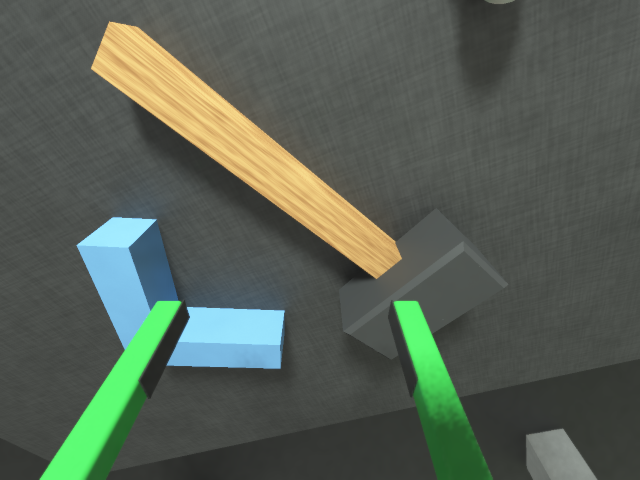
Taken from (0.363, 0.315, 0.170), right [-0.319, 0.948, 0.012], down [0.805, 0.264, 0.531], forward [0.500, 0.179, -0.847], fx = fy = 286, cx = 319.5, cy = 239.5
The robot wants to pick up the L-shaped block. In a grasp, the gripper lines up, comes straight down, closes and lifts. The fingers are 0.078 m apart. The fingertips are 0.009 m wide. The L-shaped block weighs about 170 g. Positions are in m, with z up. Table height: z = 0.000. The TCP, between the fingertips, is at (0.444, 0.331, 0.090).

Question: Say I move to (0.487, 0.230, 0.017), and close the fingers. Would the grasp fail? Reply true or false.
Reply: false

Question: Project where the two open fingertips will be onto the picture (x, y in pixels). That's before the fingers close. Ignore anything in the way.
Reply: (57, 232) and (185, 233)

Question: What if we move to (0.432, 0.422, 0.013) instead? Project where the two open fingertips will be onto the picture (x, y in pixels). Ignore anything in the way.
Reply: (379, 240) and (498, 240)

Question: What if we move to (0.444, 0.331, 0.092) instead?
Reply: (185, 313) and (391, 313)

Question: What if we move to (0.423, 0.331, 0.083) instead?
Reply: (199, 255) and (409, 256)

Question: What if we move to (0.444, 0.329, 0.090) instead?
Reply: (183, 307) and (385, 307)

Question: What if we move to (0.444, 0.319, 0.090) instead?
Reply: (155, 301) and (361, 301)

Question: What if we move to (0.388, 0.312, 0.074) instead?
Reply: (162, 142) and (403, 144)

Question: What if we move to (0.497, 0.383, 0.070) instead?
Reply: (286, 367) and (422, 366)

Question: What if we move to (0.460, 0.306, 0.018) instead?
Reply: (188, 231) and (316, 231)
